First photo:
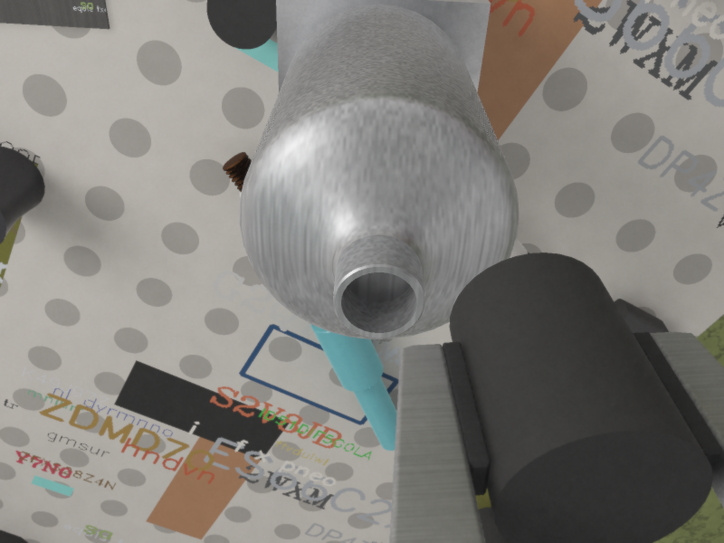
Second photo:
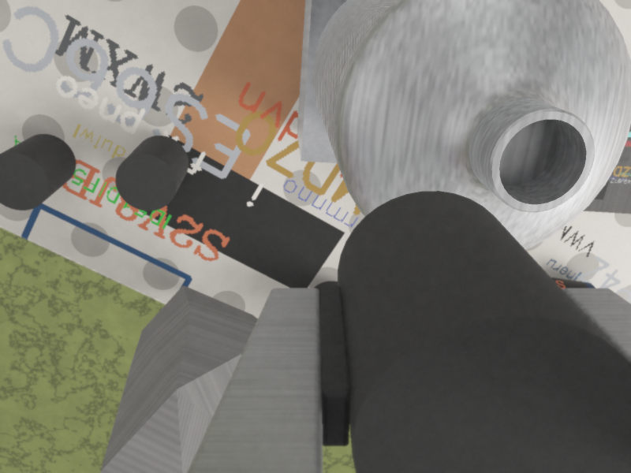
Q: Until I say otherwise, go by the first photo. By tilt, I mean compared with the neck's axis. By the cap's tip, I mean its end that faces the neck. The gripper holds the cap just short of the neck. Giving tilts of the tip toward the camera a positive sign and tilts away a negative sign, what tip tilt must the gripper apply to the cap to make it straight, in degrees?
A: -2°

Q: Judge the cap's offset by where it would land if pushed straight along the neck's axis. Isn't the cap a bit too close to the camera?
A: Yes

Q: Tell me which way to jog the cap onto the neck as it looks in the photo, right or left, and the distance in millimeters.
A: Left, 23 millimeters

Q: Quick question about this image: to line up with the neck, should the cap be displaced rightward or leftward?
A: It should be displaced leftward.

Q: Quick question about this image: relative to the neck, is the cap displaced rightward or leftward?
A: It's displaced rightward.

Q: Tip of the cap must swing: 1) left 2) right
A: 2

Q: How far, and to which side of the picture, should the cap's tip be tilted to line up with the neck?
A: 3° to the right
